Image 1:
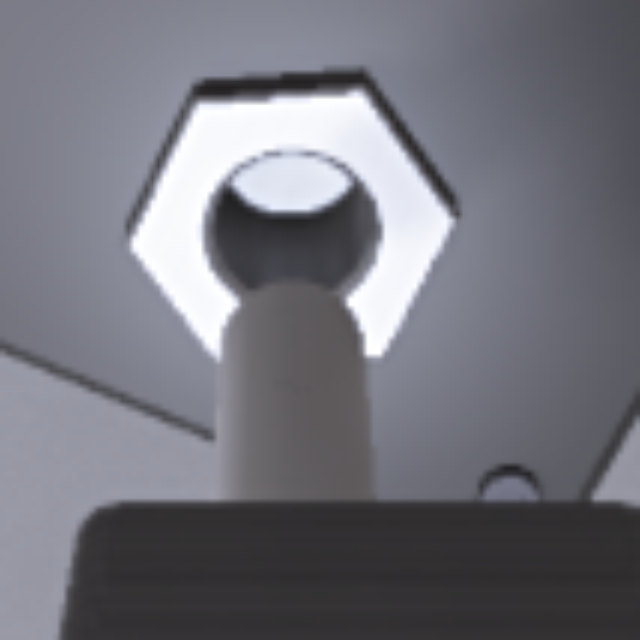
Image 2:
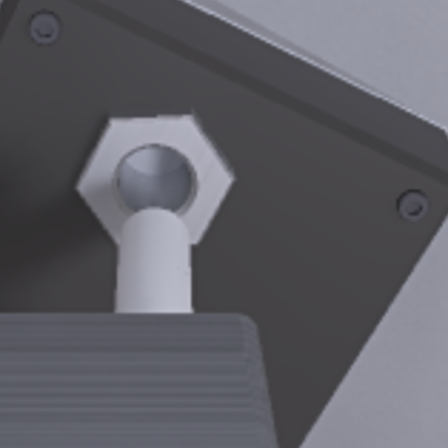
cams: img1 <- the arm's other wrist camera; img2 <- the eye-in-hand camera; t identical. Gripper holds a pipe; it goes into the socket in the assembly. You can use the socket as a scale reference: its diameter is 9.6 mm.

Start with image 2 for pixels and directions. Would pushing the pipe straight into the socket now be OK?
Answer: Yes. It's lined up and straight, so guide it straight in.
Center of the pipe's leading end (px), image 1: (292, 349)
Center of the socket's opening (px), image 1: (291, 233)
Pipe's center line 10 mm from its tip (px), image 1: (293, 426)
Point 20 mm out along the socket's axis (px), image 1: (293, 372)
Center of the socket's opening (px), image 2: (154, 185)
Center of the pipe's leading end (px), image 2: (154, 240)
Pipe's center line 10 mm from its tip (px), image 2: (153, 277)
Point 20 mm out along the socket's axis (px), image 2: (153, 250)
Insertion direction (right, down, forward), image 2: [0.03, -0.46, 0.89]
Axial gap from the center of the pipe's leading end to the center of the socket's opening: 17.0 mm
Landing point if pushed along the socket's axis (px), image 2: (155, 185)
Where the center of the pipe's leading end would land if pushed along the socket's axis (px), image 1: (291, 232)
